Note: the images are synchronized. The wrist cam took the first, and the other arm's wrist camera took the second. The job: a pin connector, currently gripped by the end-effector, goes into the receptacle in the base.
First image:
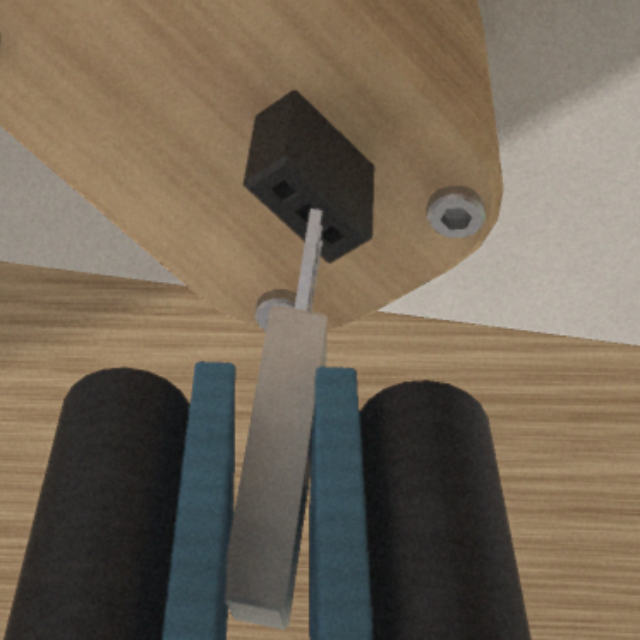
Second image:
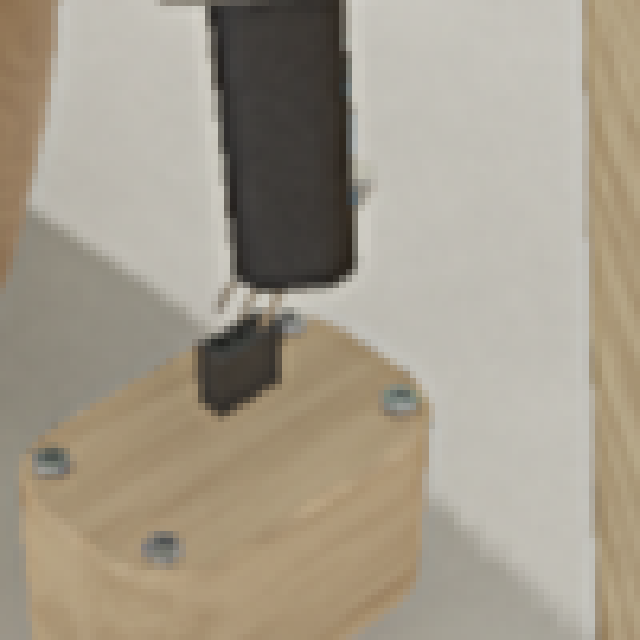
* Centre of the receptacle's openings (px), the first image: (307, 214)
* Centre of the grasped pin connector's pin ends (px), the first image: (316, 227)
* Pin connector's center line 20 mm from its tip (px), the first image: (266, 543)
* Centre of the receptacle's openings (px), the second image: (240, 331)
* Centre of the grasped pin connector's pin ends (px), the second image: (238, 317)
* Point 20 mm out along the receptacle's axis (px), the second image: (240, 176)
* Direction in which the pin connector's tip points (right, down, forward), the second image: [-0.42, 0.51, 0.75]
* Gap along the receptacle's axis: 1.4 mm
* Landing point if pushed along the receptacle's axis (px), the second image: (238, 327)
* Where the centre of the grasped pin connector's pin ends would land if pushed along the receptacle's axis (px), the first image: (317, 213)
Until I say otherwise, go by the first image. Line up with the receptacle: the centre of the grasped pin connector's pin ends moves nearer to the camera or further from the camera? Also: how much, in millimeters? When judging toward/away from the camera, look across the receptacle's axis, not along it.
Further, 0.2 mm
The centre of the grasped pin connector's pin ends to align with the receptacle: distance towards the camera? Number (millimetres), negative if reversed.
-0.2
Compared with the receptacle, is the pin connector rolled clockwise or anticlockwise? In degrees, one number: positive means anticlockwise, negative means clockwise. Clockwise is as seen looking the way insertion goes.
-43
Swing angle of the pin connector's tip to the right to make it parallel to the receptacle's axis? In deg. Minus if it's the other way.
-3
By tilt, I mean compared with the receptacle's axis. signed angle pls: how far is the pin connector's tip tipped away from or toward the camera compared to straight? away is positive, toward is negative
-25°
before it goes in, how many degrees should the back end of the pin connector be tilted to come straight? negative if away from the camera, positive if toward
+25°
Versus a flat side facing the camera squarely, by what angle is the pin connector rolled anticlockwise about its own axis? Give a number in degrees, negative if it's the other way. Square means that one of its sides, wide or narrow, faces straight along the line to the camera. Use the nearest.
4
